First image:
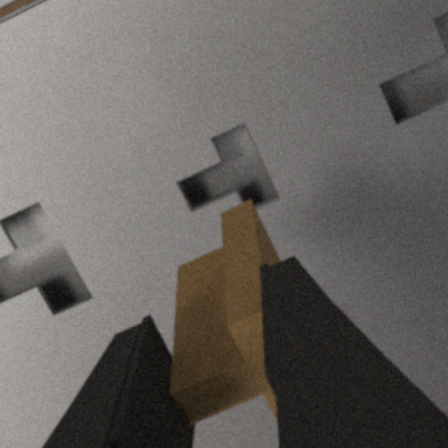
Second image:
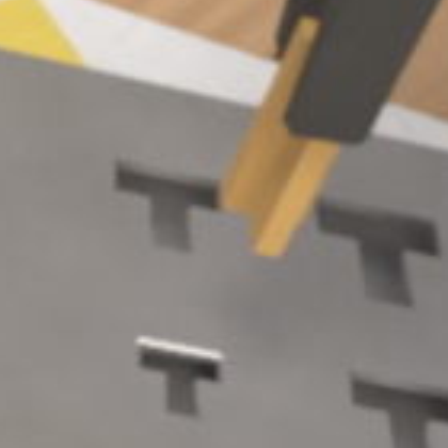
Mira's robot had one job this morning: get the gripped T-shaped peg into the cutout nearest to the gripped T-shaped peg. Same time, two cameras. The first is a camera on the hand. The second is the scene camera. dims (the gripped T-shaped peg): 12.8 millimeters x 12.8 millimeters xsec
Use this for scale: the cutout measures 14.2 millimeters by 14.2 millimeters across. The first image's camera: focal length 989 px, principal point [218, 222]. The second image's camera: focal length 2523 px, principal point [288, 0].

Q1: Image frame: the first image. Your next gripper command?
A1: It's lined up and straight, so guide it straight in.
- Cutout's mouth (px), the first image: [223, 179]
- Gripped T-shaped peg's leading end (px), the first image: [227, 257]
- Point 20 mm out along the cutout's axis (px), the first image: [224, 218]
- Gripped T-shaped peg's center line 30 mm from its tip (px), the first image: [234, 359]
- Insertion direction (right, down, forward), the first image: [-0.01, -0.33, 0.94]
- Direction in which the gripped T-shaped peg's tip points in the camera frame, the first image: [-0.02, -0.33, 0.94]
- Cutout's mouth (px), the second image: [182, 380]
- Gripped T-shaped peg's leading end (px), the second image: [260, 229]
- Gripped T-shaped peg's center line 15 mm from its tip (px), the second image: [295, 159]
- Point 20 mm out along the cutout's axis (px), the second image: [224, 296]
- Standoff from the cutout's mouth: 35.3 mm
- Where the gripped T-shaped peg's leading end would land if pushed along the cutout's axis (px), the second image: [184, 381]
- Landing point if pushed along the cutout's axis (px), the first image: [223, 181]
